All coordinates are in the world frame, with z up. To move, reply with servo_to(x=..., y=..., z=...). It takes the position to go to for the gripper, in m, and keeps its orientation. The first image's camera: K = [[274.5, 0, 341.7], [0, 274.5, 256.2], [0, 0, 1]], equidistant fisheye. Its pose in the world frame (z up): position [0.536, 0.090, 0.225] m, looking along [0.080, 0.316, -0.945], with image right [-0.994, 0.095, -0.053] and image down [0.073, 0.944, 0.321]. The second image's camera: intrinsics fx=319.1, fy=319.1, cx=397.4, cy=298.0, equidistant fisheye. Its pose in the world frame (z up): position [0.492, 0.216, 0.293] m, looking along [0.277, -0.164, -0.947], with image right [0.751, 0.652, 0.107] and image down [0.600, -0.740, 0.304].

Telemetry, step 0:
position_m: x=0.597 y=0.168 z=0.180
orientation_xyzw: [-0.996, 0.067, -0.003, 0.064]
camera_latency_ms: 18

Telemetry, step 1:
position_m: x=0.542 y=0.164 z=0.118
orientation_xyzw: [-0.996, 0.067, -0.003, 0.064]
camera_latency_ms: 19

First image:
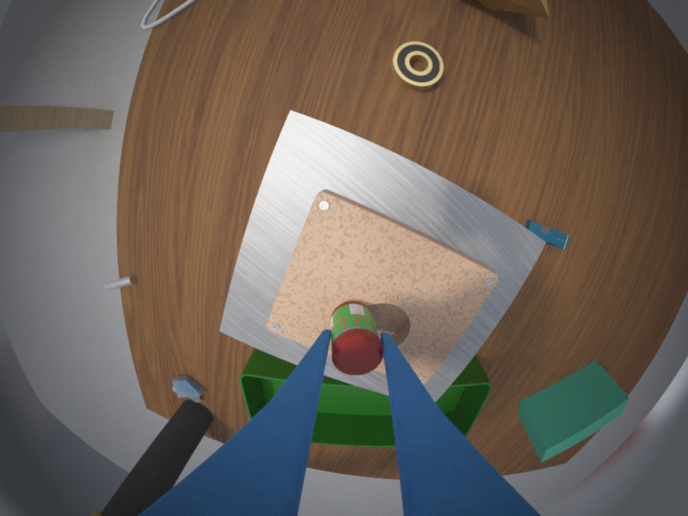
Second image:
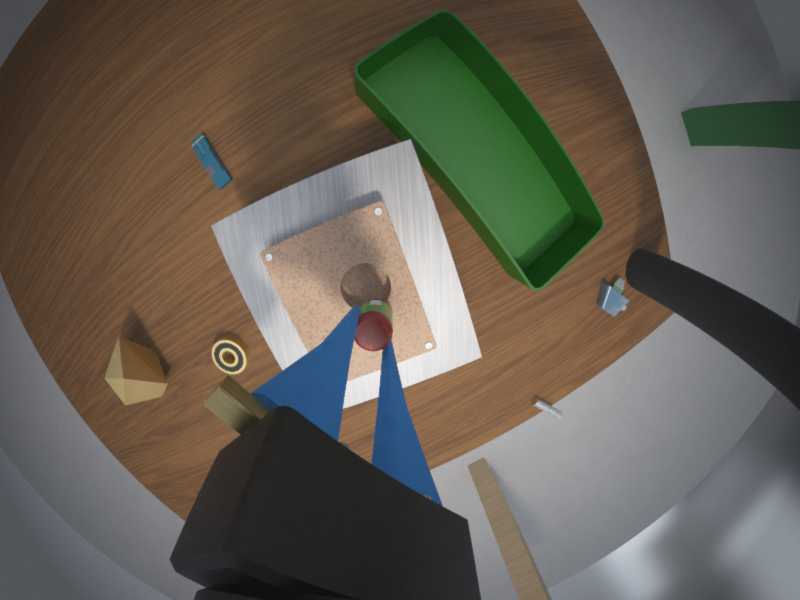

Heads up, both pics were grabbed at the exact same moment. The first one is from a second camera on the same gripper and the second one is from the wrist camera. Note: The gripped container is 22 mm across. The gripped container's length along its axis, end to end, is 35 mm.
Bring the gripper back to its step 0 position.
servo_to(x=0.597, y=0.168, z=0.180)
